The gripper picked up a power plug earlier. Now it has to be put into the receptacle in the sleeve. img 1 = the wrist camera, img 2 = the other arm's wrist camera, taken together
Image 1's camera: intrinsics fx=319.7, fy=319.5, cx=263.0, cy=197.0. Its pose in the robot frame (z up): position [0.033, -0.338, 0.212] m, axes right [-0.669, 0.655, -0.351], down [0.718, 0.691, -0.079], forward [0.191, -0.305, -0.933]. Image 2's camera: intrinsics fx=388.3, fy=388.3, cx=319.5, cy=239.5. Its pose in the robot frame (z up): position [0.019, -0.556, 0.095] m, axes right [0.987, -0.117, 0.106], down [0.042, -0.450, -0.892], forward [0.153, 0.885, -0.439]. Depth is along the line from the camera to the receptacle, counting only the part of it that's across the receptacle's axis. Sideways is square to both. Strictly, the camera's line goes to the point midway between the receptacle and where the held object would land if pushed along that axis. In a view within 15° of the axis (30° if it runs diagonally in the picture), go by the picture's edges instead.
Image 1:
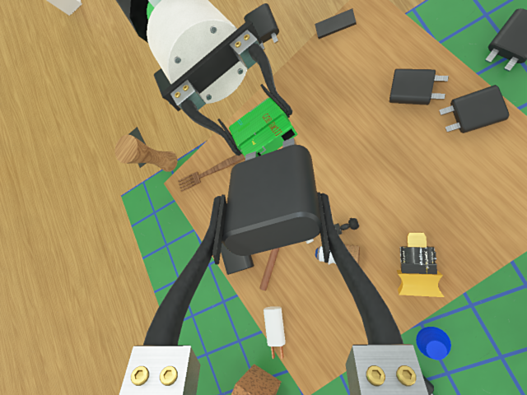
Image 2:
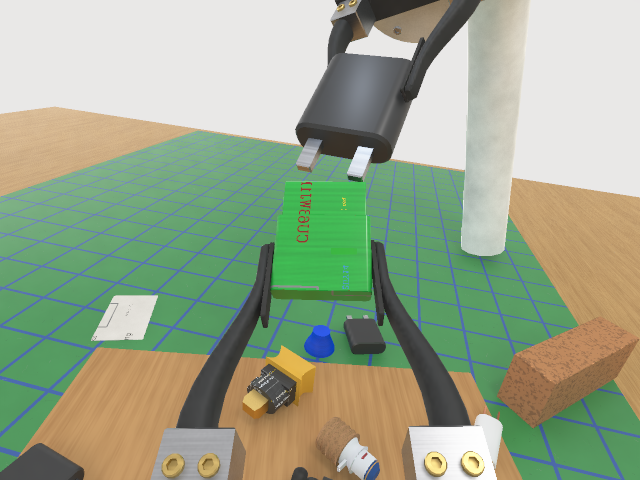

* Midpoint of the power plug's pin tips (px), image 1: (270, 148)
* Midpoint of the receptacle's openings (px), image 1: (271, 146)
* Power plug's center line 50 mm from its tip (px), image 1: (270, 217)
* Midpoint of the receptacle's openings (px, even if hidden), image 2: (325, 186)
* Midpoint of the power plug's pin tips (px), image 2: (328, 173)
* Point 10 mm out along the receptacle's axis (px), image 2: (326, 166)
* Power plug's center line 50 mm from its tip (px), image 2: (367, 87)
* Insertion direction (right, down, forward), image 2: [-0.04, 0.89, -0.45]
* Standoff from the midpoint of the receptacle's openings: 4.5 mm
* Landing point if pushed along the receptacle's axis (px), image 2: (328, 183)
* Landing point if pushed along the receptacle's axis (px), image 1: (268, 145)
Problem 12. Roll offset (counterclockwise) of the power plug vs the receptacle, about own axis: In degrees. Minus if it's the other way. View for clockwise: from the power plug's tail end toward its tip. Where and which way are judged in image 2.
-7
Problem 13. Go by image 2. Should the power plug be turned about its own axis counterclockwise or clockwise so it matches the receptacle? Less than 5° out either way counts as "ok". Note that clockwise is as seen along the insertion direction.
Counterclockwise
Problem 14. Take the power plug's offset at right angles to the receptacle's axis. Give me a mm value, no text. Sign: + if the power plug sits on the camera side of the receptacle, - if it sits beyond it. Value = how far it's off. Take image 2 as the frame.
2.4
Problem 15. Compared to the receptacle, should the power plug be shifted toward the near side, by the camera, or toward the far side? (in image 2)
Toward the far side, 2.4 mm.
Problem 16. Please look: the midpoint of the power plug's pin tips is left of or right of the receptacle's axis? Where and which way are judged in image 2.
Right
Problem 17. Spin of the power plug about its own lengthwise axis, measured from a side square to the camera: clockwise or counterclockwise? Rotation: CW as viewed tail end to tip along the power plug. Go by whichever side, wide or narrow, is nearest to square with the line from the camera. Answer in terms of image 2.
Clockwise
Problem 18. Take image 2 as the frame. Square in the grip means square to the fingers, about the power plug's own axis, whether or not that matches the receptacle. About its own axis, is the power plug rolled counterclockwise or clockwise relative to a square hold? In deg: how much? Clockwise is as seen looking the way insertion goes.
Counterclockwise, 21°
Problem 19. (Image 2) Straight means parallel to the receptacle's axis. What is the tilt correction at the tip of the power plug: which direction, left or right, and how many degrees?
Right, 18°
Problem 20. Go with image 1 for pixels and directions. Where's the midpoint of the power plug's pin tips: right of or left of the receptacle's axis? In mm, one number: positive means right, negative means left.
-1.1
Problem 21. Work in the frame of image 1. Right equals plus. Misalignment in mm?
-1.1 mm
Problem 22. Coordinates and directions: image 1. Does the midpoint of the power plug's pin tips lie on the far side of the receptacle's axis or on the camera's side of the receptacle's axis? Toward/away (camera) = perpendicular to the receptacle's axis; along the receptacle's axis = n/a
Camera's side
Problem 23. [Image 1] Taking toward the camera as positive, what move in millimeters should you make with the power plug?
-2.3 mm
